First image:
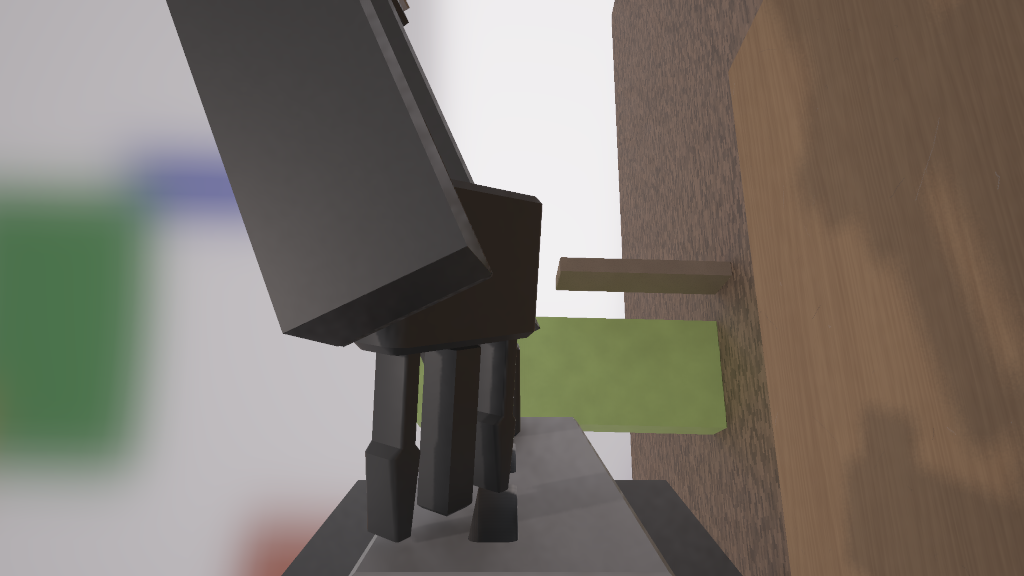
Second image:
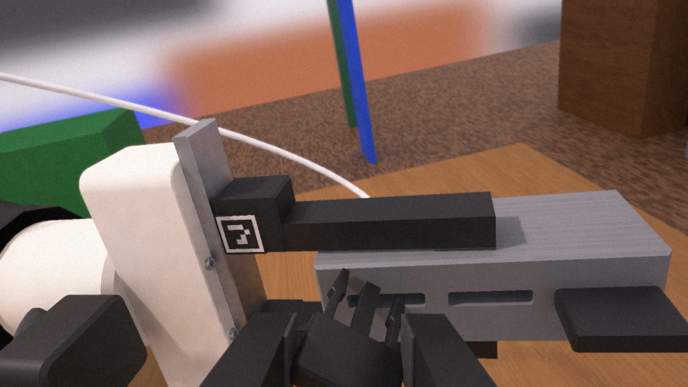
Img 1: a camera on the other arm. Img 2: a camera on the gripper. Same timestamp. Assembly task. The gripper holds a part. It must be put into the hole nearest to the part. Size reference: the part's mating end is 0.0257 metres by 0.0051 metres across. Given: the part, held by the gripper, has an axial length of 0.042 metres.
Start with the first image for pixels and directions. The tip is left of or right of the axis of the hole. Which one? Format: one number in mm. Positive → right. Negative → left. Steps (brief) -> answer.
Tip at (444, 507), hole at (495, 508)
Gap along the axis ≈ 1.4 mm
Pushed straight in, it lands at (444, 518)
Its miss has a component of 51.3 px left
Scale that way ≈ 7.47 px/mm
Offset = 51.3 / 7.47 = 6.9 mm
Answer: -6.9
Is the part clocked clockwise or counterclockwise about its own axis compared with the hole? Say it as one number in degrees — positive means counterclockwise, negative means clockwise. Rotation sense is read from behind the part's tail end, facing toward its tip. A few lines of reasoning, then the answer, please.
Across its tip, its midline runs from (429, 502) to (459, 512)
Matched to the hole, that would run from (425, 506) to (464, 508)
So it's rolled about 33° clockwise
Answer: -33
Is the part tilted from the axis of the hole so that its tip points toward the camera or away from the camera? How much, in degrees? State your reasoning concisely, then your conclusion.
If it were straight, the part would be seen about 74° from end-on
It's seen about 68° from end-on
Its tail end leans 74 - 68 = 6° toward the camera, so its tip points away from the camera
Answer: 6° away
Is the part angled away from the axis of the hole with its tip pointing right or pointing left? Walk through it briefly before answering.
Tip at (444, 507)
30 mm back along its center line: (457, 279)
If it were straight, that would be at (445, 279)
The difference has a component of 12.3 px right
At about 7.66 px/mm, that's 12.3 / 7.66 = 1.6 mm
Its tail end leans asin(1.6 / 30) = 3° that way, so its tip points left
Answer: left
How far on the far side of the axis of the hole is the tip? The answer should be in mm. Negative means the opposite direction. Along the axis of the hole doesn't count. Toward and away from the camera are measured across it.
-3.7
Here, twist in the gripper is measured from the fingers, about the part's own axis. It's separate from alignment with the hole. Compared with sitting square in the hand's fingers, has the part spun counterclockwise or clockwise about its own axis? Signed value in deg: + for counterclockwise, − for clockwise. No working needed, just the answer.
-23
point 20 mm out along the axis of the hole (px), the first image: (496, 362)
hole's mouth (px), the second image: (385, 300)
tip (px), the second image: (371, 288)
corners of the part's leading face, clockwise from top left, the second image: (343, 267), (405, 299), (398, 308), (337, 277)
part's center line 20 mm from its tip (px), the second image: (358, 333)
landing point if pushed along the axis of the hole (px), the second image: (371, 285)
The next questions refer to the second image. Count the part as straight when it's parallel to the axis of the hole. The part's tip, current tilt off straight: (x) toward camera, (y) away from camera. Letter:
x
